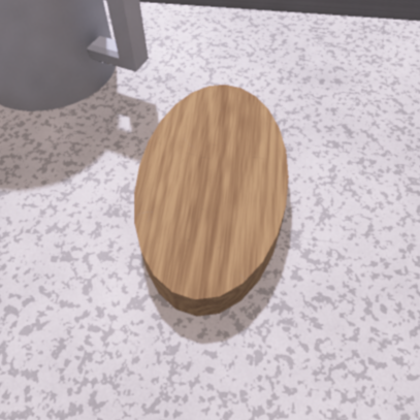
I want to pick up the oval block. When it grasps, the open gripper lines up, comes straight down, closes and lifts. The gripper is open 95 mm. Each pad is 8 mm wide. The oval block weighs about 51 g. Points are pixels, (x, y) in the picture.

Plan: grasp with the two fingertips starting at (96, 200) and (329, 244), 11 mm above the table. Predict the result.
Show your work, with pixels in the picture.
Way in: clear.
The fingers overlap it by 4 mm from their tips.
Width at the pads: 59 mm
Once gripped, the pads press on it about 10° from head-on.
Weight: about 51 g
Center of mass: (213, 183), 22 mm horizontally from the middle of where it's gripped
The pads can hold that.
Answer: It's held firmly, and lifts cleanly.
